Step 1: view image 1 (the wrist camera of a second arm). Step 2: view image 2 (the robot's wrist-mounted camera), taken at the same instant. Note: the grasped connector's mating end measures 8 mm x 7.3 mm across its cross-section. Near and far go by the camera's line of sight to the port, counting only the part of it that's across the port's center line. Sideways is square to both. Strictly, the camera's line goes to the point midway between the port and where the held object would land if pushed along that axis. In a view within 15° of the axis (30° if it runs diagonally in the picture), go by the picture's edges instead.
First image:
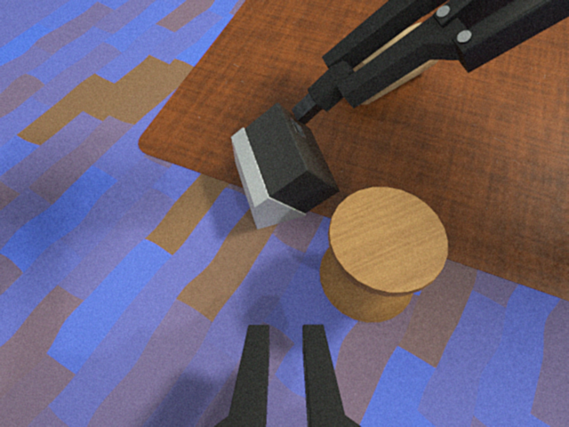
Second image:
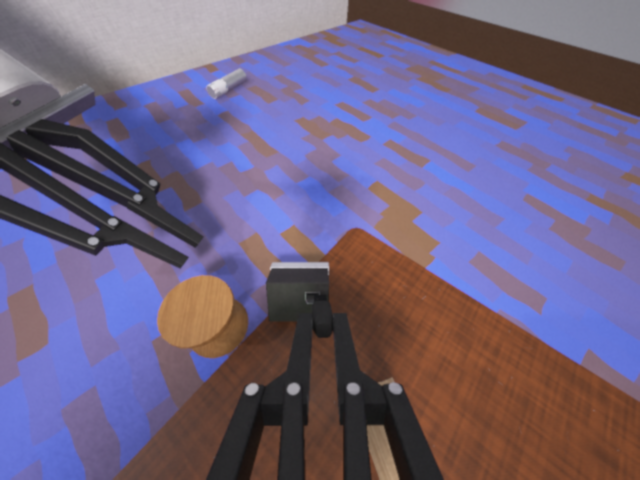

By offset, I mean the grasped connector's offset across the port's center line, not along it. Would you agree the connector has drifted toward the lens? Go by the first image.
No

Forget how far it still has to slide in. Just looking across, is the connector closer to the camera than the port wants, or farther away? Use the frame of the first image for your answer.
farther away

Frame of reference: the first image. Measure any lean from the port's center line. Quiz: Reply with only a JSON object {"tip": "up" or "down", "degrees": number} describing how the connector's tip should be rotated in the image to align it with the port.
{"tip": "up", "degrees": 5}

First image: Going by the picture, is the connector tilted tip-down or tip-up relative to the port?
tip-down

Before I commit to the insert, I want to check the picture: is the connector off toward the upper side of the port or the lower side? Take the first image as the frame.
It's off toward the upper side in the picture.

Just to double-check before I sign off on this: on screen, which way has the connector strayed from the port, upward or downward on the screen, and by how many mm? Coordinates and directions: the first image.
Upward, 3.8 mm

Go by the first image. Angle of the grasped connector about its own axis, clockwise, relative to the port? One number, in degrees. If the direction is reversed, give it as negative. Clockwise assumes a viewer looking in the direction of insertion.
-1

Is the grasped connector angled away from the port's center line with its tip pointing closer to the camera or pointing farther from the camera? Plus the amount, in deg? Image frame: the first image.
farther, 1°

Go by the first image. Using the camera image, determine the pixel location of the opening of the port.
(298, 128)

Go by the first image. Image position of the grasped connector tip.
(298, 118)

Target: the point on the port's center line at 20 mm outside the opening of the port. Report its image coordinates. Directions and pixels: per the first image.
(332, 102)

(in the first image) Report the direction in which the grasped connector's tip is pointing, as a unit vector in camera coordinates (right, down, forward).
[-0.70, 0.57, 0.42]

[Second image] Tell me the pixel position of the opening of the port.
(312, 297)

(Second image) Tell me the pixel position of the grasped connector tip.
(320, 299)

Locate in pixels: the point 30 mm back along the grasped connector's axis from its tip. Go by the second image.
(323, 327)

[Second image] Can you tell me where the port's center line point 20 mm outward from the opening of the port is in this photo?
(311, 317)

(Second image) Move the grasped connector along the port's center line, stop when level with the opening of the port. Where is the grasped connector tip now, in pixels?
(320, 297)

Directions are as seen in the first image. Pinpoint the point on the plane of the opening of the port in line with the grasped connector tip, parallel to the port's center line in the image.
(294, 121)

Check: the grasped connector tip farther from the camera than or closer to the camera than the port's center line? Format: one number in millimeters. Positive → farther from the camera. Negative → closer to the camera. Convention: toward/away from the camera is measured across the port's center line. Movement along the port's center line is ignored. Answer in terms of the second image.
0.0

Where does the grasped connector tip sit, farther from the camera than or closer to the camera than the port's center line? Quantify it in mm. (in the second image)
0.0 mm
